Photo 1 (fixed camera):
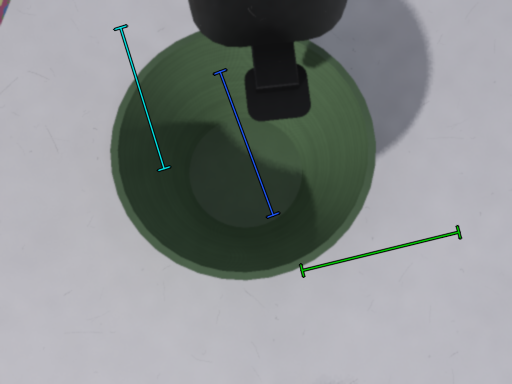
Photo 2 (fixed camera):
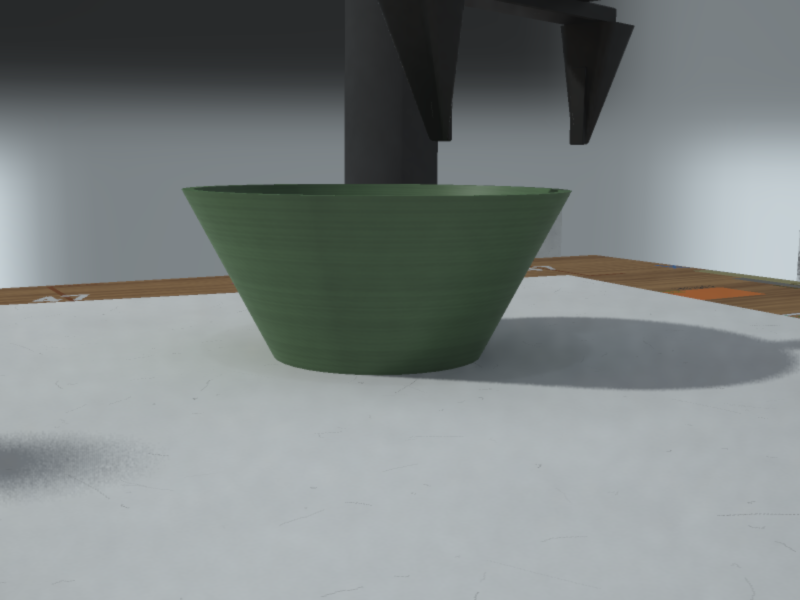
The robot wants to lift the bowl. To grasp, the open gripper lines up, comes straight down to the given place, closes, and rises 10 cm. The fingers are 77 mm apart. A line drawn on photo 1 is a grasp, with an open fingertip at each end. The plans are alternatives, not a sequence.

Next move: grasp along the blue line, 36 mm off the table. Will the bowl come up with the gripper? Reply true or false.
false

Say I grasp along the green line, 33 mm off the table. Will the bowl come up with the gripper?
No
